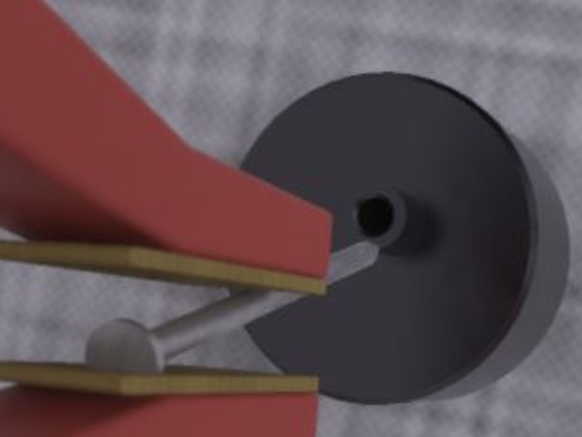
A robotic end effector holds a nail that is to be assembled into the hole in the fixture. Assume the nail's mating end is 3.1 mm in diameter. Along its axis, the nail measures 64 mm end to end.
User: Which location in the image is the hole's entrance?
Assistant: (373, 215)
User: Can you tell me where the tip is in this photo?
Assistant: (377, 248)
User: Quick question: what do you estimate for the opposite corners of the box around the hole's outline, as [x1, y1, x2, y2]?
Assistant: [355, 196, 390, 234]
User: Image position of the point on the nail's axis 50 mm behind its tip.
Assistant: (198, 327)
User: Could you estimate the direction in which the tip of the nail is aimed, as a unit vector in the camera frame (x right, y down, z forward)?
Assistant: [0.31, -0.25, 0.92]
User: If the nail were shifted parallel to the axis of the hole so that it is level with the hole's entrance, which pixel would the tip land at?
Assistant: (408, 257)
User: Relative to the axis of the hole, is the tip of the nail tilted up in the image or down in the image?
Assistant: Up
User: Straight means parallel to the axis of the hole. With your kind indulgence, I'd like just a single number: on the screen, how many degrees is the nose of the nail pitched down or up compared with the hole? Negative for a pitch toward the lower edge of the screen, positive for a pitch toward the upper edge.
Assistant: +13°
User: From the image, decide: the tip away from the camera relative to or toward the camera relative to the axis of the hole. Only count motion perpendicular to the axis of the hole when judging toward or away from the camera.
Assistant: Toward
